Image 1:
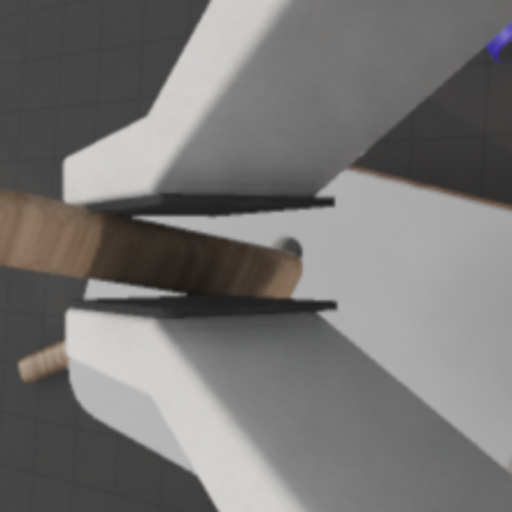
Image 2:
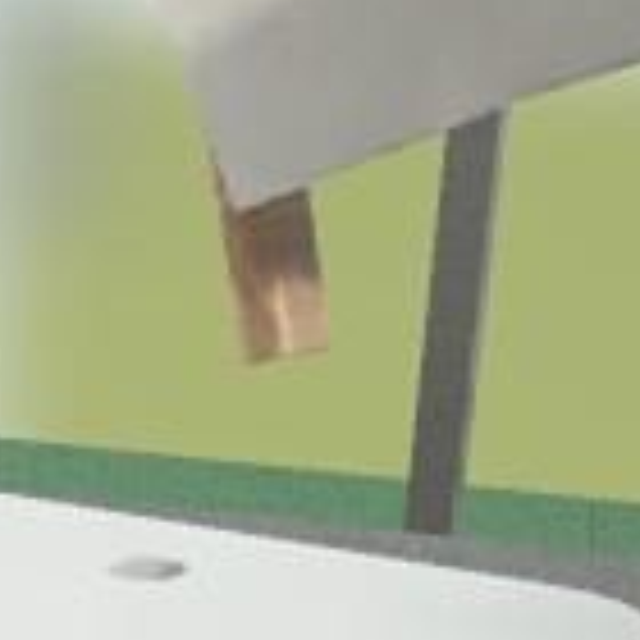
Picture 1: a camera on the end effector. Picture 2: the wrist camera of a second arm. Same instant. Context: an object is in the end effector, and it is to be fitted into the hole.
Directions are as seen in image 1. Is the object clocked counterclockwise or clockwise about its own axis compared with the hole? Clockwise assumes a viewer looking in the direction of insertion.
Clockwise
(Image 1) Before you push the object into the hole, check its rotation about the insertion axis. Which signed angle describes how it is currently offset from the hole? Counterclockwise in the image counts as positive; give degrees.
-14°
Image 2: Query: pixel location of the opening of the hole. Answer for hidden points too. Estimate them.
(151, 567)
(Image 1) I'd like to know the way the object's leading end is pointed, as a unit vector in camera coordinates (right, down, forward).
[0.80, 0.15, 0.58]
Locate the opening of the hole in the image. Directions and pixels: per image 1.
(283, 262)
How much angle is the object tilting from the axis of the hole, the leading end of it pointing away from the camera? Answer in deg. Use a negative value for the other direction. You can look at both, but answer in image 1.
-15
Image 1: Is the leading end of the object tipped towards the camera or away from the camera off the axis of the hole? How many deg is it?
Towards, 15°
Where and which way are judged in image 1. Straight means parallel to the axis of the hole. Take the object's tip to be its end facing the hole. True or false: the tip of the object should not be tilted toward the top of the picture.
False
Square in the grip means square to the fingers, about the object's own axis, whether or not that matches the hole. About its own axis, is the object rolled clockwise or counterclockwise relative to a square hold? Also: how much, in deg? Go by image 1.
Clockwise, 30°
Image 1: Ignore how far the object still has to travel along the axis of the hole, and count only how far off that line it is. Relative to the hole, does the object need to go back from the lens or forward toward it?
Back from the lens, 10.4 mm.
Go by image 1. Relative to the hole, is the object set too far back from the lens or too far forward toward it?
Too far forward toward the lens, 10.4 mm.
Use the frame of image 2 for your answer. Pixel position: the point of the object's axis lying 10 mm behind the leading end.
(266, 218)
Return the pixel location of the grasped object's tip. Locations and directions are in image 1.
(285, 281)
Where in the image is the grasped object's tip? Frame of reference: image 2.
(288, 357)
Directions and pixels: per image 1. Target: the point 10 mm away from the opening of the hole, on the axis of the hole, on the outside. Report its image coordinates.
(250, 259)
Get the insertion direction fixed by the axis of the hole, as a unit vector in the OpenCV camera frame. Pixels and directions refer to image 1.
[0.63, 0.06, 0.77]
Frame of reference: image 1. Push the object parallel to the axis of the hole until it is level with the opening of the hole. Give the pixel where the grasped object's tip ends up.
(344, 285)
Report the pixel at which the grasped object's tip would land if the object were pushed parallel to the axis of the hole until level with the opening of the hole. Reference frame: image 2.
(270, 589)
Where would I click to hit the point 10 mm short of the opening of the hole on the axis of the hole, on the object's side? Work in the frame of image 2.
(157, 443)
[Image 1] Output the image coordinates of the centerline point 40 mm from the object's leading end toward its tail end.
(23, 231)
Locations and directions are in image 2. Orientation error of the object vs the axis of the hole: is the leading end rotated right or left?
Right
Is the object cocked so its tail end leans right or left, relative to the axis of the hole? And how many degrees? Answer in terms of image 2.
Left, 14°
